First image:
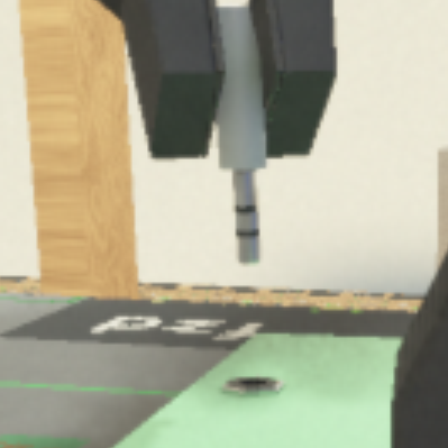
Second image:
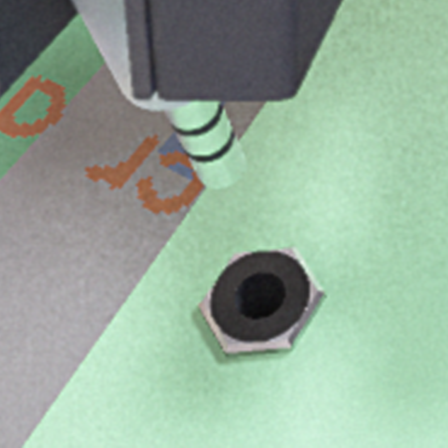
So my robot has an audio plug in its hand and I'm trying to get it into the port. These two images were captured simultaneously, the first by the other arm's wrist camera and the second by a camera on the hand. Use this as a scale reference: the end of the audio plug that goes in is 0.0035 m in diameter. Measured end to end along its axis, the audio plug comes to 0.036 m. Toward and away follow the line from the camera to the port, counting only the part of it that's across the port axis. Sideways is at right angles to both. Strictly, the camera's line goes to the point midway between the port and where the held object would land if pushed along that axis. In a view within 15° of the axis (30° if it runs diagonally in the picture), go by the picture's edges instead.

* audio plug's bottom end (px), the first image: (250, 263)
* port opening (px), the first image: (252, 382)
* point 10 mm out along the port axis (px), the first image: (250, 317)
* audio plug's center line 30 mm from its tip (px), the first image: (235, 52)
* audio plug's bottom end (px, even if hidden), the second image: (223, 170)
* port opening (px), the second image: (260, 295)
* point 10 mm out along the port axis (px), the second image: (237, 235)
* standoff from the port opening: 18.0 mm
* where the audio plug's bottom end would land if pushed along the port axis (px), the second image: (266, 285)
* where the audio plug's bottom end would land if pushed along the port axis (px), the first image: (253, 381)

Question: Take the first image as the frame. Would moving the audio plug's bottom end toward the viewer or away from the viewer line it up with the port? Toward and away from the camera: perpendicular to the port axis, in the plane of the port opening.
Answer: toward

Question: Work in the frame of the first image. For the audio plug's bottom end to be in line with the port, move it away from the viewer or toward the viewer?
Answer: toward

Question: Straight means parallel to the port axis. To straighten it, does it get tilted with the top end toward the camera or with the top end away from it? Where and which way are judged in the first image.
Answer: Top away

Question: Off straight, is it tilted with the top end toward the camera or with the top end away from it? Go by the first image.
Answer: Top toward

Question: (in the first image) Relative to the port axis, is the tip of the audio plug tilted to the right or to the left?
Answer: right

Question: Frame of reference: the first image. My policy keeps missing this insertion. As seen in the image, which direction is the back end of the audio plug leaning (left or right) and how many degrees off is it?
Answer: Left, 2 degrees

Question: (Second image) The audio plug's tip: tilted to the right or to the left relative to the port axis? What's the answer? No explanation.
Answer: right

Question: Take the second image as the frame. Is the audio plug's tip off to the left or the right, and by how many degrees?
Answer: The right, 3°
